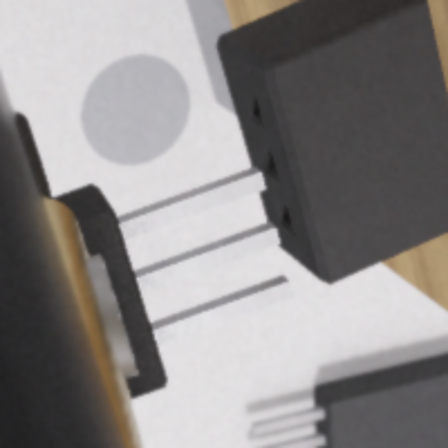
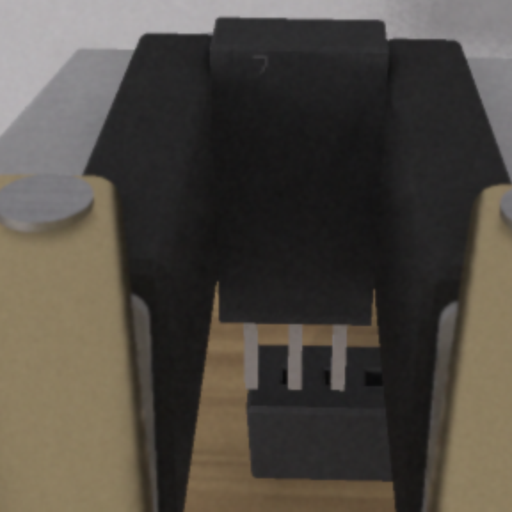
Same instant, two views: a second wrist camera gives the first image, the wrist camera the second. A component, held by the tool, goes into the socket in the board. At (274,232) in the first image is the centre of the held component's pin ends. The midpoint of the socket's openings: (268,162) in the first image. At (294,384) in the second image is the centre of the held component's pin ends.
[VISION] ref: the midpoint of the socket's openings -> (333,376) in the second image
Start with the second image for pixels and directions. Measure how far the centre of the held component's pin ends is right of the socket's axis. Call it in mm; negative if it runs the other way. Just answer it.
-3

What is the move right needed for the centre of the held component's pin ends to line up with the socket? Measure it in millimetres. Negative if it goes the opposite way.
3

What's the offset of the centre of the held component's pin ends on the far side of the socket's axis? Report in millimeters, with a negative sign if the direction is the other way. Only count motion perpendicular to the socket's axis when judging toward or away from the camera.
-2

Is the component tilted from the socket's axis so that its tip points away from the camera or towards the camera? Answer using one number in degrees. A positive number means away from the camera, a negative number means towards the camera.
-5

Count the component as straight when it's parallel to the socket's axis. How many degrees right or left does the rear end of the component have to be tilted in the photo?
2° left.

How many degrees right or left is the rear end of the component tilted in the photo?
2° right.

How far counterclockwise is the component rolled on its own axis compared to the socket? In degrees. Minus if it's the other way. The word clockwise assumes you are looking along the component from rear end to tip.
2
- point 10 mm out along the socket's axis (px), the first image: (108,233)
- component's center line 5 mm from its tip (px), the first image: (190,262)
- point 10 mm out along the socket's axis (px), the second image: (333,293)
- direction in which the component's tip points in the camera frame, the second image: [-0.02, 0.86, 0.50]
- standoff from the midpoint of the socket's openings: 1 mm
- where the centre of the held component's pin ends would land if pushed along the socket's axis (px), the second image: (295,395)
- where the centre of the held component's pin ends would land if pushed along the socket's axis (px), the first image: (298,222)

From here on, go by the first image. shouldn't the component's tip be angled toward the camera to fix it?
no

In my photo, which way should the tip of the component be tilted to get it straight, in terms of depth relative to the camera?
Away from the camera

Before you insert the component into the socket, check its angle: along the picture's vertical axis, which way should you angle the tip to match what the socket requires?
Up

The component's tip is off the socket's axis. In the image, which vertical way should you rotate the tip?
Up
